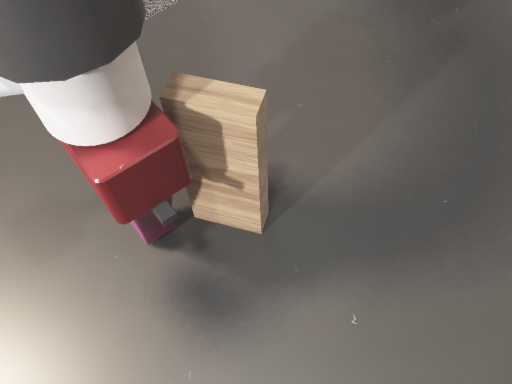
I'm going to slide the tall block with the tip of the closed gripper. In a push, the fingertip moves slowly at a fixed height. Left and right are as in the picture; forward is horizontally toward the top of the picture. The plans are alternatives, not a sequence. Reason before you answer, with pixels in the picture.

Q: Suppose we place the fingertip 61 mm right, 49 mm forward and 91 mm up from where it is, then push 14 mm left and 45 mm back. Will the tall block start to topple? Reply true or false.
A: Center of mass: [223, 165]
Path: [239, 69] to [210, 133]
The push is 95 mm up, and the edge of the base is 9 mm past the center of mass.
Tipping takes table friction over about 0.1, and most tables have more.
Answer: true

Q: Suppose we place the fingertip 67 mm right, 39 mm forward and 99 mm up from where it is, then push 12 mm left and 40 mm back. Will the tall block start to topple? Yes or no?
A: Center of mass: [223, 165]
Path: [247, 69] to [222, 128]
The push is 104 mm up, and the edge of the base is 9 mm past the center of mass.
Tipping takes table friction over about 0.1, and most tables have more.
Answer: Yes
